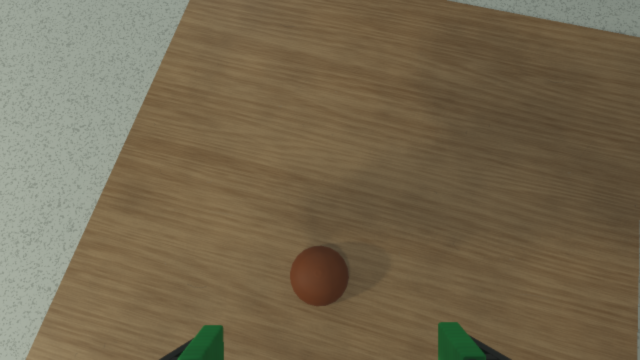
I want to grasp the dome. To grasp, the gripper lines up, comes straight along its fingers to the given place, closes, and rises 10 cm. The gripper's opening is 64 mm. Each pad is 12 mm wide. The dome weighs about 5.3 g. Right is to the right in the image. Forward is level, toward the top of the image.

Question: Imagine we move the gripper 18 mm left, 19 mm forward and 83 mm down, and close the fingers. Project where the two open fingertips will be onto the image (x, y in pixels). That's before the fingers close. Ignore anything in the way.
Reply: [233, 291] and [356, 290]

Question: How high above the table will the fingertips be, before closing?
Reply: 10 mm

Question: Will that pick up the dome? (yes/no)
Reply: no
